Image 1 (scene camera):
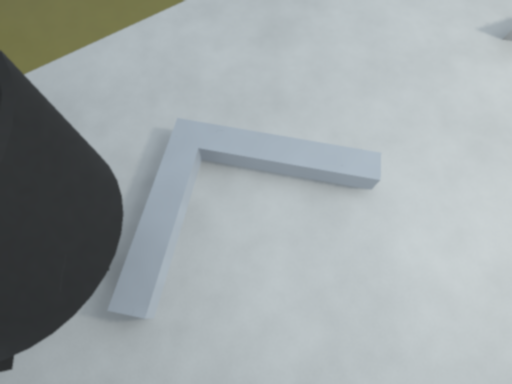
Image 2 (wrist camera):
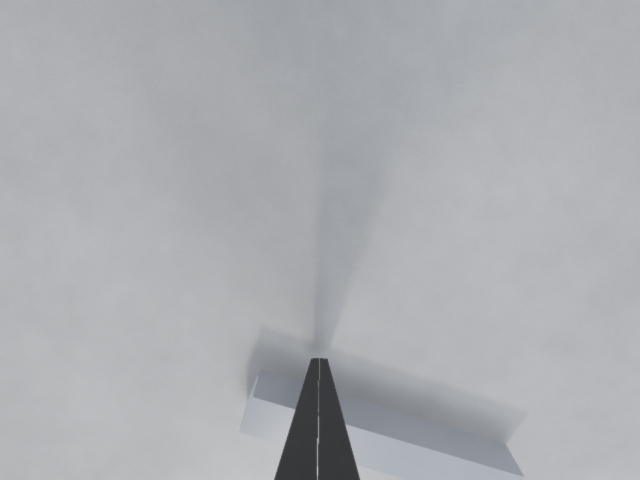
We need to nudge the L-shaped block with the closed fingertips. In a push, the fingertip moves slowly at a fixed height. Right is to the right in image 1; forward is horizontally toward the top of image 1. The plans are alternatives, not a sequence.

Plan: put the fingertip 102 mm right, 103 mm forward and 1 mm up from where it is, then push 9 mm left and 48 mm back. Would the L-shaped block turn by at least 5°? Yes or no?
Yes

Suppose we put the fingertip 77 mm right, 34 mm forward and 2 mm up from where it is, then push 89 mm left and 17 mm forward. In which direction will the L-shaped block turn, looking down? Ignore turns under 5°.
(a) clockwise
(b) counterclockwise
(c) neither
a

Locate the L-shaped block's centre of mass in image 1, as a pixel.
(228, 181)

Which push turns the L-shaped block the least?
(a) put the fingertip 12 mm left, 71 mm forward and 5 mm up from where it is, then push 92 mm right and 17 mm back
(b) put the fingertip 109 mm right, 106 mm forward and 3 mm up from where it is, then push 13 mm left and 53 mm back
(a)

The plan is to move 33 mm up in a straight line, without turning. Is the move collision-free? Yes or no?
Yes

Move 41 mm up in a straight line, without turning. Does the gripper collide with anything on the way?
No

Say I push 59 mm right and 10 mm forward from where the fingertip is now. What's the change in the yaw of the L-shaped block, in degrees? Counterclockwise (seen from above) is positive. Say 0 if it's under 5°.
23

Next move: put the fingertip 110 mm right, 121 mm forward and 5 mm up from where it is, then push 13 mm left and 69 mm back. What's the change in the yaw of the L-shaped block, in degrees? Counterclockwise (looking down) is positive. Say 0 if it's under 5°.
-17

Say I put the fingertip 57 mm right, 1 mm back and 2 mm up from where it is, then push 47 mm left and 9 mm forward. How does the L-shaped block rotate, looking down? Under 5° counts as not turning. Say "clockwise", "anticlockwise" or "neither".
clockwise

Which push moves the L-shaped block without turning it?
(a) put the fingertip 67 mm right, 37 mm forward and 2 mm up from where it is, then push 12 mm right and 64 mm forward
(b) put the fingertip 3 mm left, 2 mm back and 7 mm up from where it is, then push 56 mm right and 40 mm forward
(a)

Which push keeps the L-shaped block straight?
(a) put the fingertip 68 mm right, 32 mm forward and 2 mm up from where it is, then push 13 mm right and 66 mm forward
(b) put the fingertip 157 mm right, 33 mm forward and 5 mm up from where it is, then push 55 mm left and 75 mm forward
(a)

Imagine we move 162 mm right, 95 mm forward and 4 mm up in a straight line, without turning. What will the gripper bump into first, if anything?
The L-shaped block
